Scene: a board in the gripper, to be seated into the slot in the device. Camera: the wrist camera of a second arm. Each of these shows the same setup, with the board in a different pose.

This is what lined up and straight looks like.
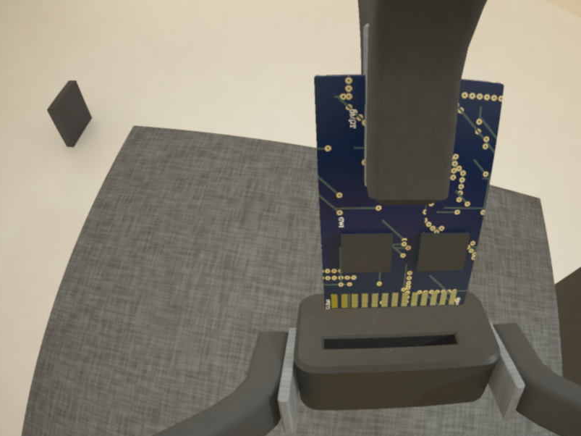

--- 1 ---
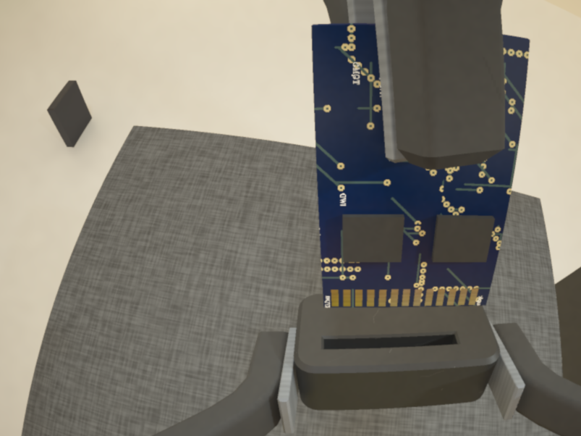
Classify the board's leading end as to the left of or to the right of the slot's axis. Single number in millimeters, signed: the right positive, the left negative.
2.1

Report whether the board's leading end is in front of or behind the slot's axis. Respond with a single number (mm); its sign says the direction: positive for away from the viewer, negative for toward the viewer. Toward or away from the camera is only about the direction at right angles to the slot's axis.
-8.3

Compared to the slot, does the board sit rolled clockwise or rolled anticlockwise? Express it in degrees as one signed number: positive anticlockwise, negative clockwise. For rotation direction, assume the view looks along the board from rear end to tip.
-2

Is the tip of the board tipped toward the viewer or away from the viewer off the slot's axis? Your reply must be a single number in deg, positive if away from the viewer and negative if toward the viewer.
-3

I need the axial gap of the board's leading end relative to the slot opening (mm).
18.6

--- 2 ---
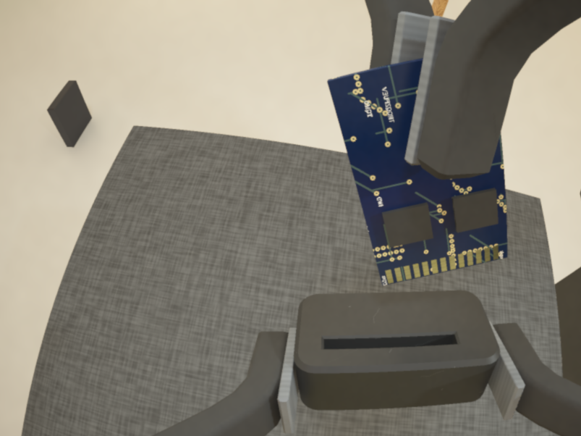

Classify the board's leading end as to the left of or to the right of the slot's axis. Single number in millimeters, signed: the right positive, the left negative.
9.5

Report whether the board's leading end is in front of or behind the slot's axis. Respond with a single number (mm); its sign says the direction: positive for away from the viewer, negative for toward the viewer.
10.7

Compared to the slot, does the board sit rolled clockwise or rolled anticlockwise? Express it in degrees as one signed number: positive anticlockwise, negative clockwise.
0

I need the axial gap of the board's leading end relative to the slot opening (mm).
13.6

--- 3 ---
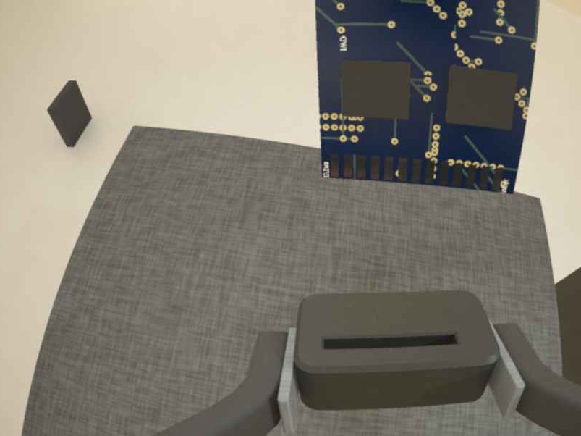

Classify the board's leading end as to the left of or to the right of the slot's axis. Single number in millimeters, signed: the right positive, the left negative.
1.8

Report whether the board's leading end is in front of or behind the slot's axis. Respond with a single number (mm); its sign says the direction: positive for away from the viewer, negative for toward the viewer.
-5.6

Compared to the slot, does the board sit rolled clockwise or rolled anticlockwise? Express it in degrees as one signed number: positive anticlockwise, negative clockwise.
-12

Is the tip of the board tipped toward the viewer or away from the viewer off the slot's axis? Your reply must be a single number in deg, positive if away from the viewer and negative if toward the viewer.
0

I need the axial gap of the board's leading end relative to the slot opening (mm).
40.4

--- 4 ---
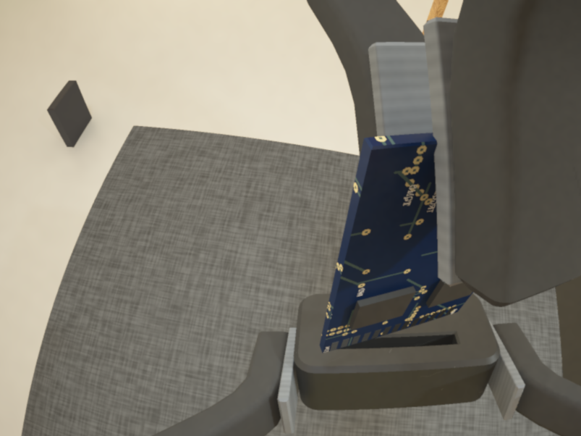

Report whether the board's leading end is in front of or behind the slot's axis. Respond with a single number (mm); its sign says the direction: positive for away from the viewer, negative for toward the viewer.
-7.4

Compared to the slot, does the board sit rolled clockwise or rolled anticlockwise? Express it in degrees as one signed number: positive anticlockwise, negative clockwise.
20

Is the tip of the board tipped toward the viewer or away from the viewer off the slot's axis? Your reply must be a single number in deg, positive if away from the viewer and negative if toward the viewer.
17

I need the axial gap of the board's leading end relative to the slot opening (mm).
11.5

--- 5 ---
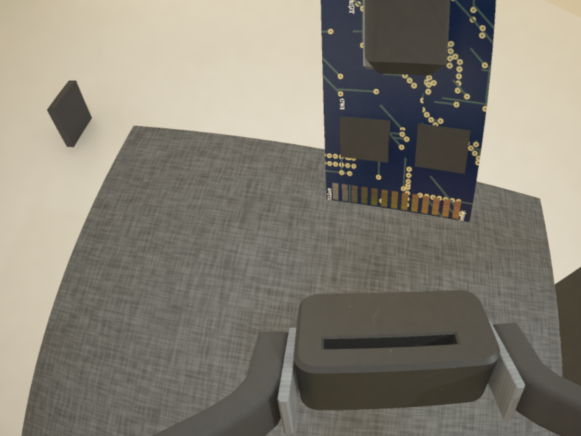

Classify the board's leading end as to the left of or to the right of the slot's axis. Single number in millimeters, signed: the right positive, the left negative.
-1.4

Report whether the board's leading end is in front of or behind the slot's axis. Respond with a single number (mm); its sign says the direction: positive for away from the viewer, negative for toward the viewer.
8.4

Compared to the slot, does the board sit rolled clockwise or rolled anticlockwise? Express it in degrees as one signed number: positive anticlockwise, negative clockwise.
-20

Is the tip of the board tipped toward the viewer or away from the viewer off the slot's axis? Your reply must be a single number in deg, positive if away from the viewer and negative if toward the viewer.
0

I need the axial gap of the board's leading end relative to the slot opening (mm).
28.4

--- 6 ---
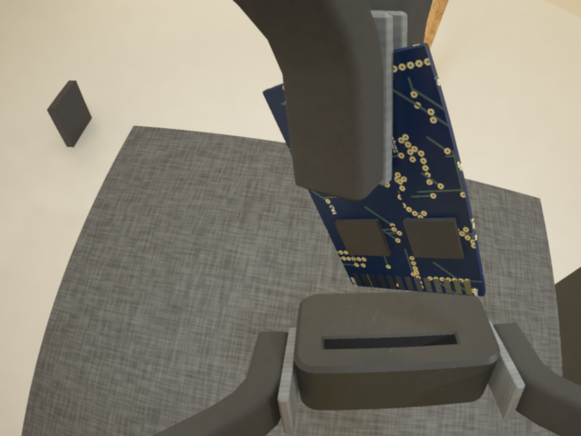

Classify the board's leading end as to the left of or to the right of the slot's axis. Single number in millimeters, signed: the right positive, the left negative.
3.6

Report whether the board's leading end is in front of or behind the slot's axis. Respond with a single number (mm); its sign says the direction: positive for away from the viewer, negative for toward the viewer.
1.1

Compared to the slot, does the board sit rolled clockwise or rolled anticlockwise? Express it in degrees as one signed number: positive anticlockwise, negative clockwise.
-30

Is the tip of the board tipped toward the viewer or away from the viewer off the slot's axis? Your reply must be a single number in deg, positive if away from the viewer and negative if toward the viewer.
5

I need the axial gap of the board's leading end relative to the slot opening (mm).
14.7

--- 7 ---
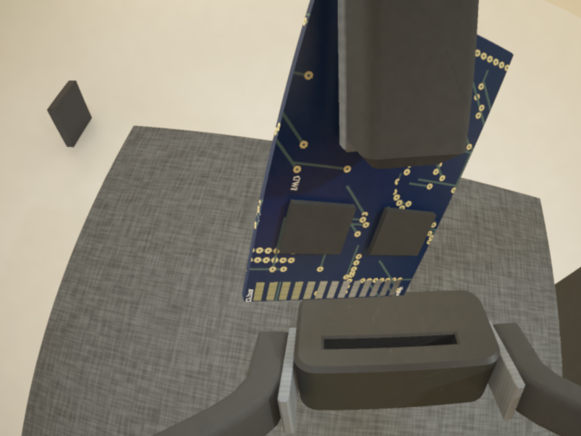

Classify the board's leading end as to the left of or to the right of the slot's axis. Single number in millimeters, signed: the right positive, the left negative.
-12.0

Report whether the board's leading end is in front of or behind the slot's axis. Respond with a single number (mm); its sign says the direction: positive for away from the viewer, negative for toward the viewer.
-11.0

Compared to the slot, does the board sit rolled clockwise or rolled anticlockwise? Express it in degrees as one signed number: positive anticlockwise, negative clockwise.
21

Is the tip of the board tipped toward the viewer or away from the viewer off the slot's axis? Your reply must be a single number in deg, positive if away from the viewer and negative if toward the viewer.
-2

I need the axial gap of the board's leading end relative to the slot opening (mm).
22.2
